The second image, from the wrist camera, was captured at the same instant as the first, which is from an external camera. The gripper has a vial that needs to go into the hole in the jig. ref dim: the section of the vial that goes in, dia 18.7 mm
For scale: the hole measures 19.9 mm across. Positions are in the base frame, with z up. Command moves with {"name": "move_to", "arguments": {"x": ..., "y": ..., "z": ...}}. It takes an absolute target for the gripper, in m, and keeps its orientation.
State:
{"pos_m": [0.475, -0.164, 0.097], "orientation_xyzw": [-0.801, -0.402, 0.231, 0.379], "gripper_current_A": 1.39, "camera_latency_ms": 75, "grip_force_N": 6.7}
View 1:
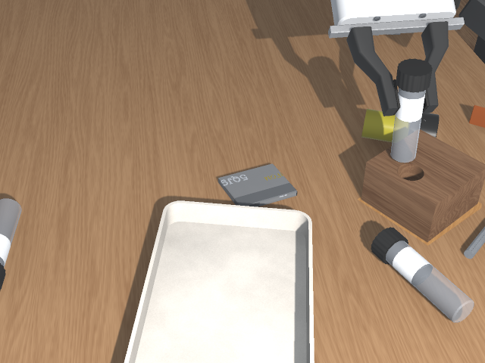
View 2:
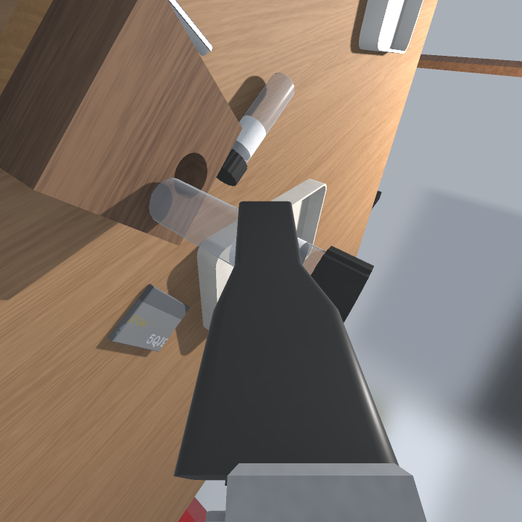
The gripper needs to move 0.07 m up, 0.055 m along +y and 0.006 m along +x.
{"name": "move_to", "arguments": {"x": 0.481, "y": -0.109, "z": 0.167}}
